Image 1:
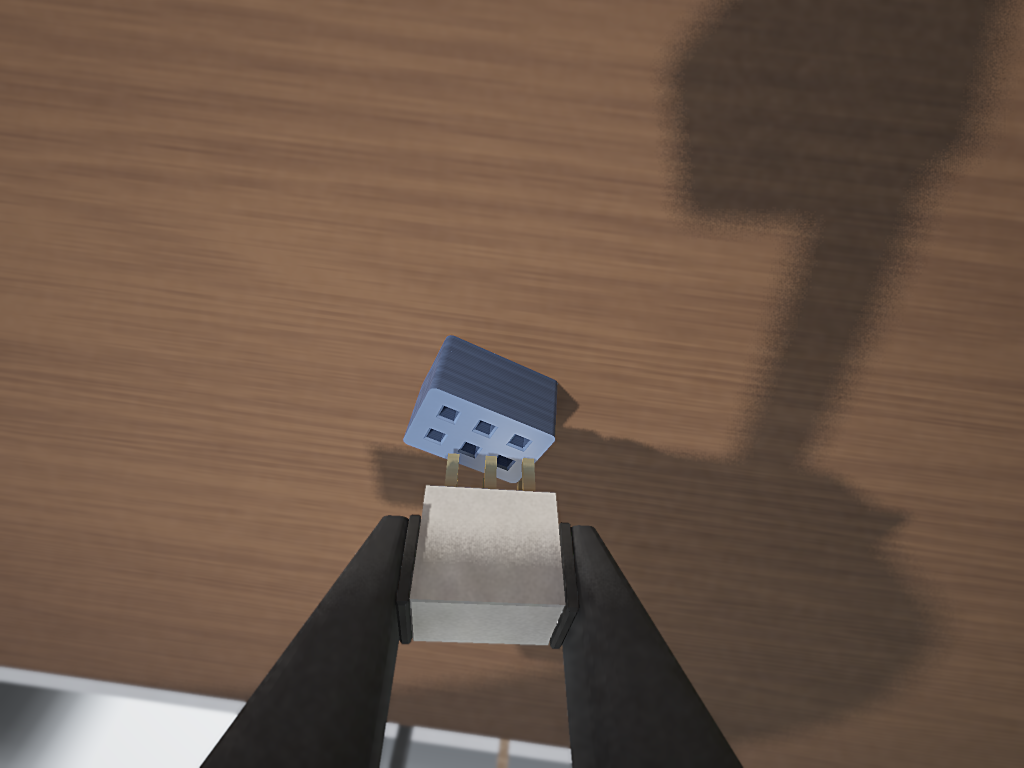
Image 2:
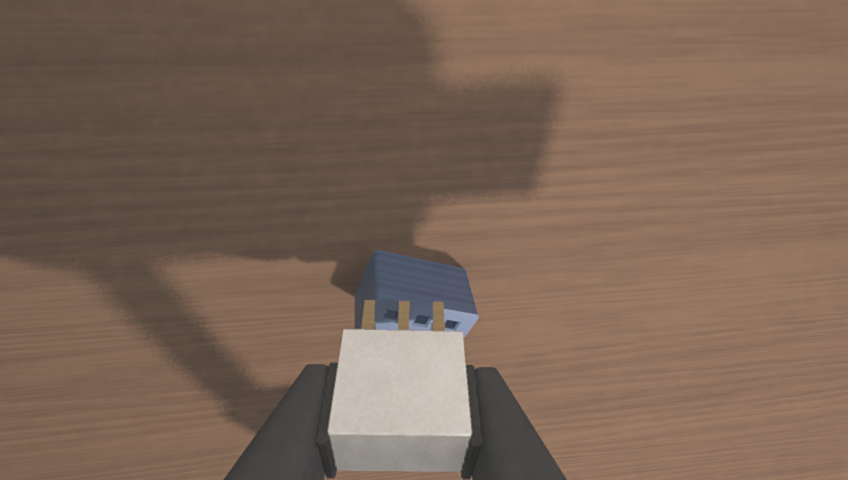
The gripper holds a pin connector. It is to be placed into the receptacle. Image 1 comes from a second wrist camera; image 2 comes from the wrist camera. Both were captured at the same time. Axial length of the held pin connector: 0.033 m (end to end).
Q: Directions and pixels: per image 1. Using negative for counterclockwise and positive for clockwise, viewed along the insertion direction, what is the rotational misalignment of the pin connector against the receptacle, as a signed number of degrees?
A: -19.5°
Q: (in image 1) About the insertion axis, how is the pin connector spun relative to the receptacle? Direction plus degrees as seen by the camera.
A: CCW 19.5°
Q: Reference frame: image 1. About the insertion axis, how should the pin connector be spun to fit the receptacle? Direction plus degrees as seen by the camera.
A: CW 19.5°
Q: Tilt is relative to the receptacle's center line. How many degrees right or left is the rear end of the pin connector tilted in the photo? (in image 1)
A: 6.2° right.
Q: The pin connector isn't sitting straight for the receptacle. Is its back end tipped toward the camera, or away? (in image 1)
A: Toward
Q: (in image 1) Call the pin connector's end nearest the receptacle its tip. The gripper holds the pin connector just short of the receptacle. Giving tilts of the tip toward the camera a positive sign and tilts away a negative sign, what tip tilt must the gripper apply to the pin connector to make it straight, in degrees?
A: +1.8°
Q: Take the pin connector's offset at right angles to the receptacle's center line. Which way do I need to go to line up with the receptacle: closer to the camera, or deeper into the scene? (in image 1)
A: Closer to the camera.
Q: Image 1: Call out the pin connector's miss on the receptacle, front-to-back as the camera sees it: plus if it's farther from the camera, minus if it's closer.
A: +8 mm
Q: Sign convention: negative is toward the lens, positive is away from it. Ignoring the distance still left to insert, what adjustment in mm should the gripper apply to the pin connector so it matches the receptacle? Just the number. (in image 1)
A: -8
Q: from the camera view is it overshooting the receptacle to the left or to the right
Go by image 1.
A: to the right
